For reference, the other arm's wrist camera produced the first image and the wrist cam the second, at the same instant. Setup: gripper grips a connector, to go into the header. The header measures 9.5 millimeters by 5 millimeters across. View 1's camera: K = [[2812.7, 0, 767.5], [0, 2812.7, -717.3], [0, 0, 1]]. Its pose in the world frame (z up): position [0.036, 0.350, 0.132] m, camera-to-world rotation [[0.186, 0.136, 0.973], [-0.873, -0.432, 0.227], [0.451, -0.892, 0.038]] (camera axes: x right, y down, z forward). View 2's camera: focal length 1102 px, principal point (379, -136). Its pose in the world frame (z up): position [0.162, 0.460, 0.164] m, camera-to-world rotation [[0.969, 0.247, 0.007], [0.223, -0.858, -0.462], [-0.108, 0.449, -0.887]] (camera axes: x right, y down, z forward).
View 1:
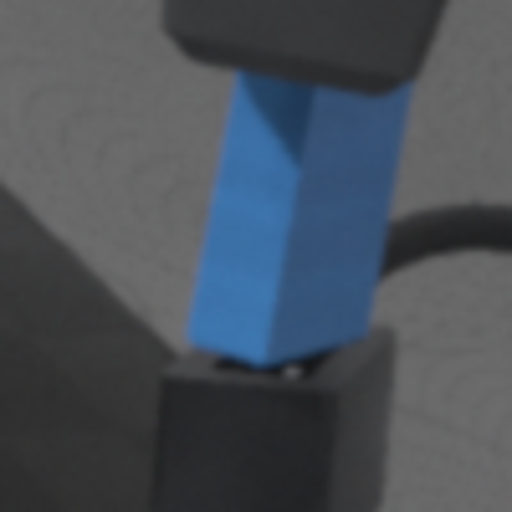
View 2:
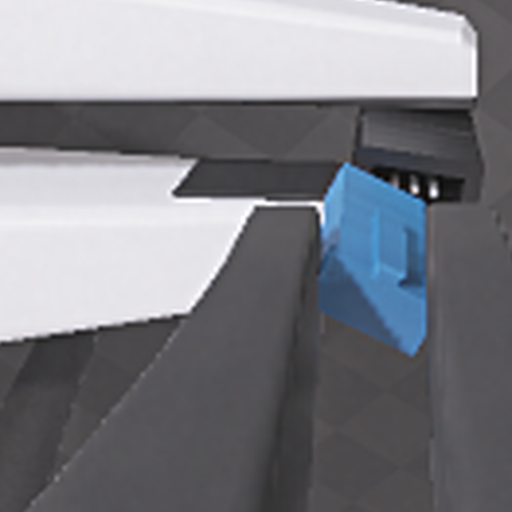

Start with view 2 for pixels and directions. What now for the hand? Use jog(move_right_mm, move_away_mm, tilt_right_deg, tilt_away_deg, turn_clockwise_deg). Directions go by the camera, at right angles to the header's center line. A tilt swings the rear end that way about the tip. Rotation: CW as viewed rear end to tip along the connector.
jog(4.2, 0.1, 0, -6, -19)
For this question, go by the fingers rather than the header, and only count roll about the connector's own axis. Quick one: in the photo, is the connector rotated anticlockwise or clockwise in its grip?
It's rotated clockwise in its grip.
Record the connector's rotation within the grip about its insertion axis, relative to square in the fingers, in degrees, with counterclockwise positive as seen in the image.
-29°
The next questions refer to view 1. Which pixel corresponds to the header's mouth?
(284, 349)
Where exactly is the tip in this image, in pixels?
(277, 344)
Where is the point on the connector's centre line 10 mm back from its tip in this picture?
(316, 133)
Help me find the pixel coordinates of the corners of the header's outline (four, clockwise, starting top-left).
(207, 369), (262, 323), (357, 332), (308, 378)
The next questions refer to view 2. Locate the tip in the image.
(374, 199)
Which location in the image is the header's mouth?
(415, 194)
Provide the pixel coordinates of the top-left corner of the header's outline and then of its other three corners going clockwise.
(373, 163), (465, 179), (456, 225), (365, 210)
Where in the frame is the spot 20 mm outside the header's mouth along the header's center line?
(420, 282)
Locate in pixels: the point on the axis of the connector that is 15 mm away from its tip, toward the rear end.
(372, 280)
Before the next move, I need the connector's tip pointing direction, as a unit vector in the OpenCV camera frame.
[0.00, -0.17, 0.98]
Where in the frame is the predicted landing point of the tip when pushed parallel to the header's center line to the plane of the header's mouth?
(374, 194)
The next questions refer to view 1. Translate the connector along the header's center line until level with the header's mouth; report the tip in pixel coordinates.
(274, 371)
